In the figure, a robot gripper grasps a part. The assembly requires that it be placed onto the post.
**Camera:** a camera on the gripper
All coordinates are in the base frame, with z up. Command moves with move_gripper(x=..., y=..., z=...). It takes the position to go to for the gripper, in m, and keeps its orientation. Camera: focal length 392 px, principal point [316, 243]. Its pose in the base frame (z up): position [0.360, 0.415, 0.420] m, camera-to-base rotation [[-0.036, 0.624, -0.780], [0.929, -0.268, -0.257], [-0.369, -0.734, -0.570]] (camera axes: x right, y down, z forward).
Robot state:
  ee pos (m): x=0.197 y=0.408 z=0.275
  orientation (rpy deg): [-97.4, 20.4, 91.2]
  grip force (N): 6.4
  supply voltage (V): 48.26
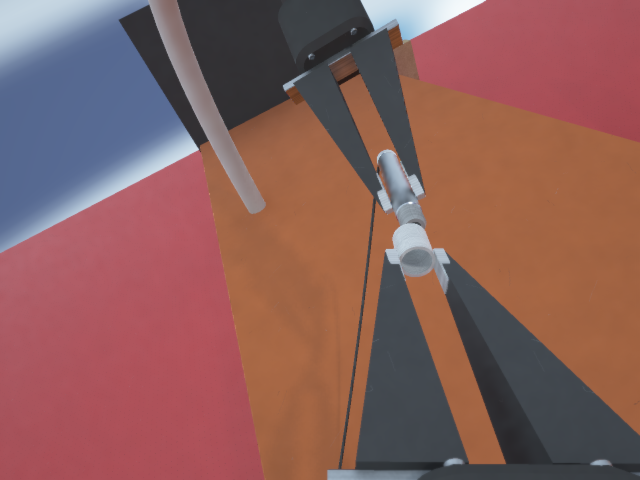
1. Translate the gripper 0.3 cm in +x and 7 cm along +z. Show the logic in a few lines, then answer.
Now at x=0.197 y=0.408 z=0.275
Move by x=0.003 y=0.000 z=0.070
x: 0.197 + 0.003 = 0.200
y: 0.408 + 0.000 = 0.408
z: 0.275 + 0.070 = 0.345
So: move_gripper(x=0.200, y=0.408, z=0.345)
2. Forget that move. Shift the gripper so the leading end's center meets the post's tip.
move_gripper(x=0.188, y=0.412, z=0.274)
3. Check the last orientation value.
[-97.4, 20.4, 91.2]
